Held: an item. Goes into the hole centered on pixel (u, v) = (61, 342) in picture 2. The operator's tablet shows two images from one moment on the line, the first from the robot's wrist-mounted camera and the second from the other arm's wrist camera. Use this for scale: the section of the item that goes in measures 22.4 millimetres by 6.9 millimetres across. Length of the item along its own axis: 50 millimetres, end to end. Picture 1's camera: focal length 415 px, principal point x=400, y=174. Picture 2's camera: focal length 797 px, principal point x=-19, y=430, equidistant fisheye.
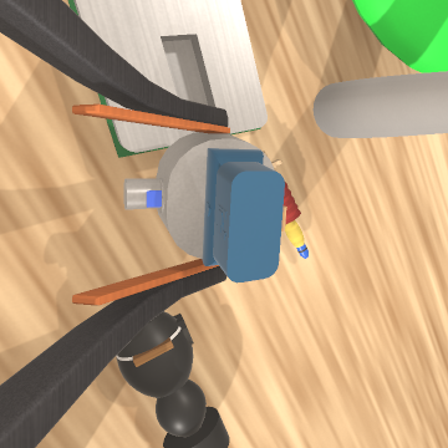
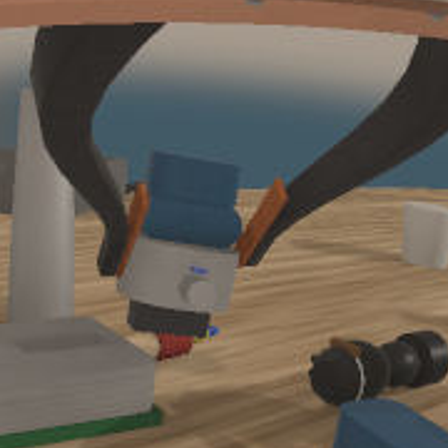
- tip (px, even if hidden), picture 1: x=201, y=179
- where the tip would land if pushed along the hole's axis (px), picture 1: x=200, y=179
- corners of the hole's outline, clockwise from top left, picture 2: x=11, y=341, x=93, y=332, x=110, y=343, x=25, y=353
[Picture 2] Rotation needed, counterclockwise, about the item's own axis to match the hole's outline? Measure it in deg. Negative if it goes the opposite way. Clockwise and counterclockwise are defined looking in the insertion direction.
15
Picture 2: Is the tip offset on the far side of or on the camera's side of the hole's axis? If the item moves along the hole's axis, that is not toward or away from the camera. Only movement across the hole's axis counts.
far side
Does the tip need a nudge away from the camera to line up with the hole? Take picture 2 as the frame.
no
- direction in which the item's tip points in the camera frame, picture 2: [-0.11, 0.91, 0.39]
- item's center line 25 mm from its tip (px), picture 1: x=224, y=199
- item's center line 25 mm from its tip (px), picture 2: x=181, y=246
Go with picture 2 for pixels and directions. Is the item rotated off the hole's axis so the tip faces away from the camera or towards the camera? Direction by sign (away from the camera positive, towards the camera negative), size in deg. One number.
-4
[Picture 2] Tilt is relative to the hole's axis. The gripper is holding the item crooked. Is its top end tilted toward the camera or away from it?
away
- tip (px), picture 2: x=166, y=331
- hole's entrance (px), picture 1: x=190, y=78
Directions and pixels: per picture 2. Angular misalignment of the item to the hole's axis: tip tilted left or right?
left
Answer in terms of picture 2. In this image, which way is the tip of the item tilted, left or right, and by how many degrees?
Left, 6 degrees
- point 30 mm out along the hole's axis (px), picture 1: x=213, y=66
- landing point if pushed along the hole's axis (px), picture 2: x=165, y=337
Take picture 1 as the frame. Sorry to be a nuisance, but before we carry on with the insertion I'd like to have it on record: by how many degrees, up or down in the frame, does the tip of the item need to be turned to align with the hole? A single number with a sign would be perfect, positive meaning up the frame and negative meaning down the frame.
-7°
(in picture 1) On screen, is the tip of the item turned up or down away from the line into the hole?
up
